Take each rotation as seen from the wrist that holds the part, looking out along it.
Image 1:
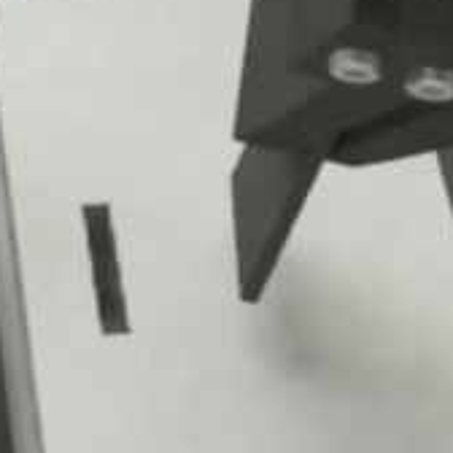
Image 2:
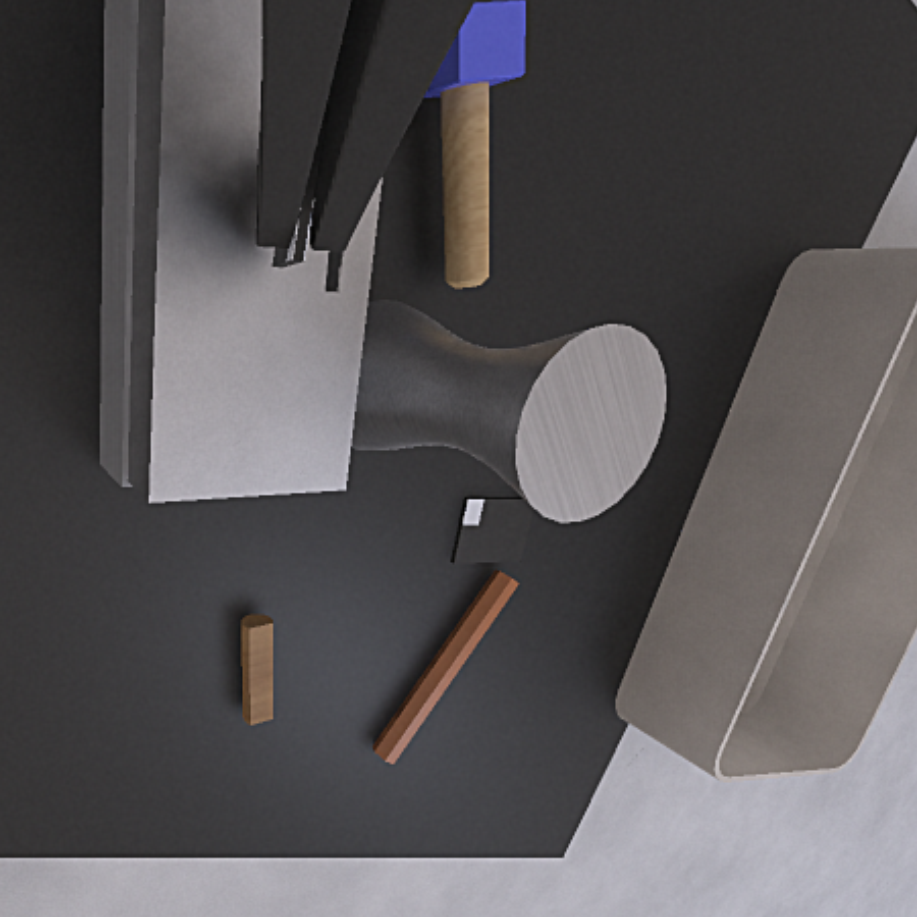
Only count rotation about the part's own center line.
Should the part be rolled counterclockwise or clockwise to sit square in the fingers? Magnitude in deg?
counterclockwise, 5 degrees

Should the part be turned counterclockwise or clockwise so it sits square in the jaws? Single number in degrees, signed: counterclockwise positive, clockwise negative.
+5
